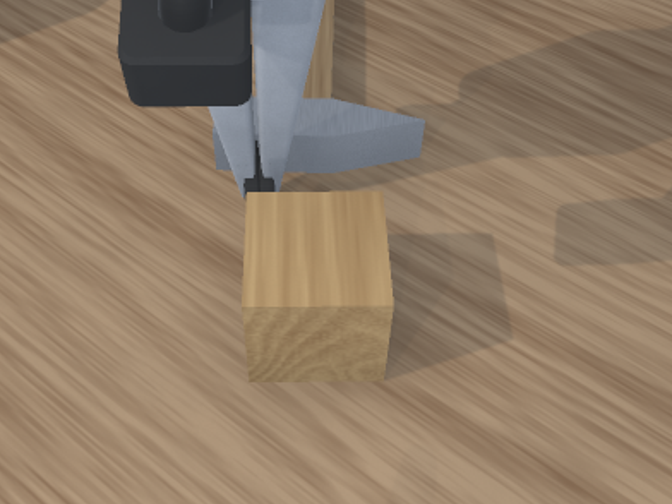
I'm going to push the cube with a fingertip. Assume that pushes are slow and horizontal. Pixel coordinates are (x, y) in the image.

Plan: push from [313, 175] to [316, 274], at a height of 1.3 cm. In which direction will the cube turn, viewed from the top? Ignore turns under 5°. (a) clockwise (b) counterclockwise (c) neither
c

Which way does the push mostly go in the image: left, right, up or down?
down
